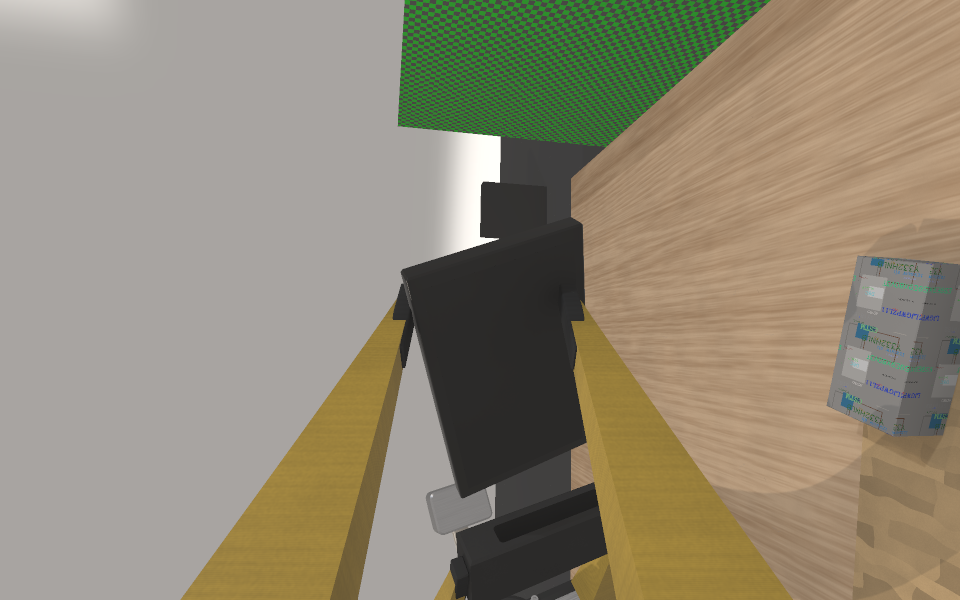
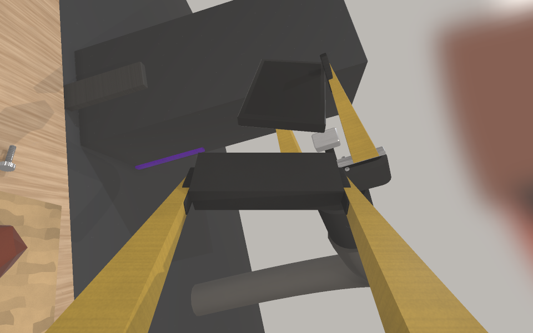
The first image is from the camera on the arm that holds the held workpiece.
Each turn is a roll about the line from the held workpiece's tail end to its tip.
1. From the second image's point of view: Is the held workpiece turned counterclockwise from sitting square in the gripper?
no
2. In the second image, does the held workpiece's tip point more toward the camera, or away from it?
toward
